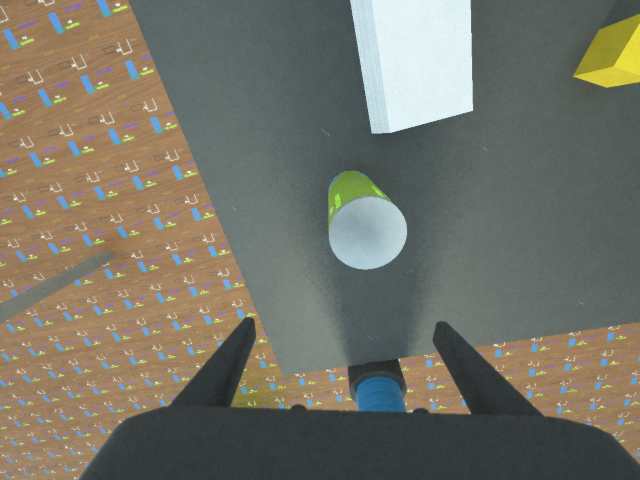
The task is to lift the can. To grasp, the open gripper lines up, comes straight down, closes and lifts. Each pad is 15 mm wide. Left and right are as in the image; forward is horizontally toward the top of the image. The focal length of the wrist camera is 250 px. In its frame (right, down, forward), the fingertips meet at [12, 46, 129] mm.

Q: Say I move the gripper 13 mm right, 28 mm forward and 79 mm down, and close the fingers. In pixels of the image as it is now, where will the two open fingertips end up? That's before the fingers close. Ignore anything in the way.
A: [296, 226] and [417, 227]

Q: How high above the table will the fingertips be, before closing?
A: 114 mm

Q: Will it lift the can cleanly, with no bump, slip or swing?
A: Yes
